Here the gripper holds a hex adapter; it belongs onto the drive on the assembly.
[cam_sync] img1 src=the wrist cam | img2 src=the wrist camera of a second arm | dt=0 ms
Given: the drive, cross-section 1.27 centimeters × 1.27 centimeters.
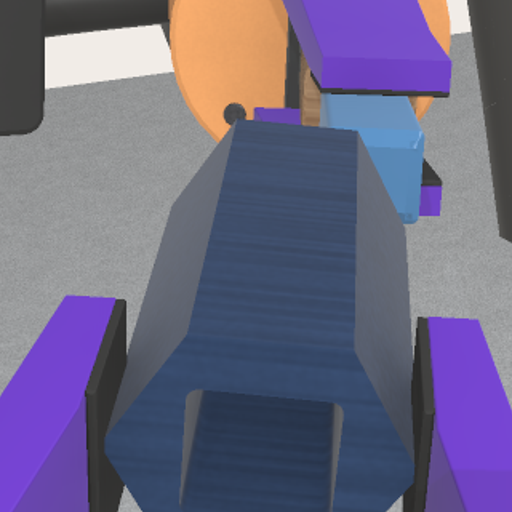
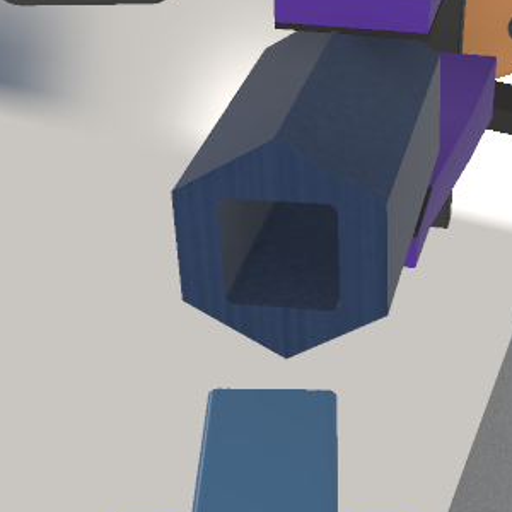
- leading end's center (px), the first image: [288, 216]
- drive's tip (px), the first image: [374, 179]
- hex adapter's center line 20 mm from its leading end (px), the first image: [278, 307]
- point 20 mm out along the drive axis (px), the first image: [384, 224]
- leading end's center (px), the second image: [279, 255]
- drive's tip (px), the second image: [273, 431]
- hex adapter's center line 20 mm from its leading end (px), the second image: [316, 176]
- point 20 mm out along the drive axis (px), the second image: [279, 333]
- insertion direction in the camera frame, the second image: [-0.02, 0.51, -0.86]
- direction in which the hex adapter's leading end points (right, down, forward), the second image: [-0.22, 0.54, -0.82]
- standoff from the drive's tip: 18 mm
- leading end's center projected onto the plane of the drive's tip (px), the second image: [274, 337]
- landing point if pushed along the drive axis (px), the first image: [289, 176]
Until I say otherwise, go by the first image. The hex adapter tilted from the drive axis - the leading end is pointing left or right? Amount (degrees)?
2.9 degrees right
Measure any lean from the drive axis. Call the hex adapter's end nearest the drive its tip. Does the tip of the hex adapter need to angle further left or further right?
Further left
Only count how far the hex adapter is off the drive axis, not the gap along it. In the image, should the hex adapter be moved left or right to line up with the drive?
Right
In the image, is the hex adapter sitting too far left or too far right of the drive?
Left
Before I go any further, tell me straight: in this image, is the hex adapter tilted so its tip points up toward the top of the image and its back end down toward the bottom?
Yes
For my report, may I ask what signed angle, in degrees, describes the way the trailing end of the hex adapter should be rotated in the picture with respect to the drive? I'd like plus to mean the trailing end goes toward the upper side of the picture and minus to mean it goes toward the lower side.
+11.0°
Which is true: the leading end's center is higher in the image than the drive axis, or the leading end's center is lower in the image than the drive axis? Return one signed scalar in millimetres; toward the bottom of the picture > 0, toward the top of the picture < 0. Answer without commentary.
0
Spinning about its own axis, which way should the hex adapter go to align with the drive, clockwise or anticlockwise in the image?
It should go anticlockwise.
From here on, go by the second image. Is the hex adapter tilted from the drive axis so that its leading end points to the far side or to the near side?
far side
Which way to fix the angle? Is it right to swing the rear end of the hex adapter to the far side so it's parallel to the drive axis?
yes
